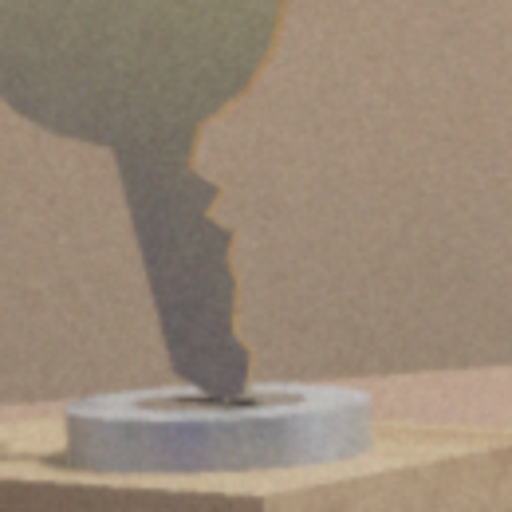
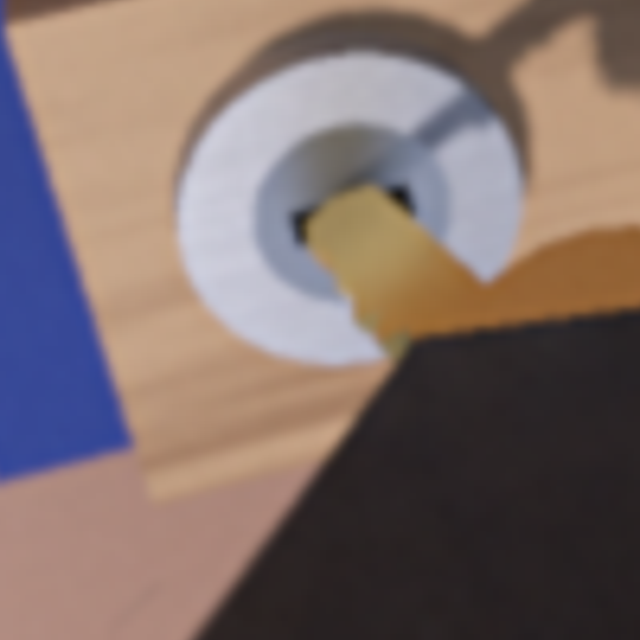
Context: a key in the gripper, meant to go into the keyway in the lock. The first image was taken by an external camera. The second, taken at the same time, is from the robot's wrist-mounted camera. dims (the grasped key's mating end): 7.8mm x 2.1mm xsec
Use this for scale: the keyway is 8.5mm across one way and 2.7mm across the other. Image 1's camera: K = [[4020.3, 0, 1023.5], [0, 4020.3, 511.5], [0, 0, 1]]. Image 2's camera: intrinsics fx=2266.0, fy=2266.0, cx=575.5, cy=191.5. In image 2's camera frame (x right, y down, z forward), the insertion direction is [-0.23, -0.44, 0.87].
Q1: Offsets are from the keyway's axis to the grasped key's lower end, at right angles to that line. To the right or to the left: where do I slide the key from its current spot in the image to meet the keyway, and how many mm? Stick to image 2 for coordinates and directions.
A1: To the right, 2 mm
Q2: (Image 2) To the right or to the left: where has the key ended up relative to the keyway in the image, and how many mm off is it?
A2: To the left, 2 mm
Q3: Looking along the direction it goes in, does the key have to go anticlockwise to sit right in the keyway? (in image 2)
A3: No
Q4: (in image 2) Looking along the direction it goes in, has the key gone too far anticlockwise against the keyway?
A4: Yes
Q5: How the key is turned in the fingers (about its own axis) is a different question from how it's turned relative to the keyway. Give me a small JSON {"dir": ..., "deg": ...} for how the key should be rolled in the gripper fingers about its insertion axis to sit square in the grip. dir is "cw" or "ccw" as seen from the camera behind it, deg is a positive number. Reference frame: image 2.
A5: {"dir": "cw", "deg": 29}
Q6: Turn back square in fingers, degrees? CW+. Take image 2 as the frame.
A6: +29°
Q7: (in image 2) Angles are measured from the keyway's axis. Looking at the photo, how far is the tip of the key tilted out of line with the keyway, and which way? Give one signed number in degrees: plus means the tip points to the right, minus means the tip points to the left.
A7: -15°
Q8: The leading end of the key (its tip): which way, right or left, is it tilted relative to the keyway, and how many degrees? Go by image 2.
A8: Left, 15°
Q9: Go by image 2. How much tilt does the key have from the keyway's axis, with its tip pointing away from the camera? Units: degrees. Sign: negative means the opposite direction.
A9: 1
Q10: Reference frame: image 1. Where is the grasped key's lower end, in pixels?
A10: [233, 396]
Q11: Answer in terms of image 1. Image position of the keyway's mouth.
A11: [218, 401]
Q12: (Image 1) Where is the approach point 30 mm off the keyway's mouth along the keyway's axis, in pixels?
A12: [200, 19]
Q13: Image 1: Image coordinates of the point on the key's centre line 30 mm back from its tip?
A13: [132, 26]
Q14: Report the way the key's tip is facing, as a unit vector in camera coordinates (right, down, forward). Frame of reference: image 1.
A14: [0.25, 0.97, 0.05]
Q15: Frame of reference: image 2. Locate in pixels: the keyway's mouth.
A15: [353, 214]
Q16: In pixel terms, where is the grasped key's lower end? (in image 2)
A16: [326, 221]
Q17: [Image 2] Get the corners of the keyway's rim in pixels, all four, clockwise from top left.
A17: [288, 213], [409, 182], [416, 216], [297, 246]
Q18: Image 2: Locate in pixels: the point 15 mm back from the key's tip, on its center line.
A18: [415, 303]
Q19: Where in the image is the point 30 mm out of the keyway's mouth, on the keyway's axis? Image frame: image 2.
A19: [431, 452]
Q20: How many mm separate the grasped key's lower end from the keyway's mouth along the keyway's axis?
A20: 1 mm
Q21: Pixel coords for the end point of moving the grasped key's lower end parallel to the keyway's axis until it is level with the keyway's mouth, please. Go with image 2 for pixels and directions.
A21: [325, 217]
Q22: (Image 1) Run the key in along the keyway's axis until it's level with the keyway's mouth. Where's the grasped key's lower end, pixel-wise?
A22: [234, 403]
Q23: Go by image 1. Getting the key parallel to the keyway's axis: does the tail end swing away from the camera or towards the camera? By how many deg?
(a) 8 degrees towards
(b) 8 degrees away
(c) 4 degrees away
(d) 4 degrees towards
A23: a
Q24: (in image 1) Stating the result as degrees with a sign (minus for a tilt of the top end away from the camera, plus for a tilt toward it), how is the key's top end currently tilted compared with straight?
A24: -8°
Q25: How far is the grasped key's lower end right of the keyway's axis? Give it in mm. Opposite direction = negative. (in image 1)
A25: 1
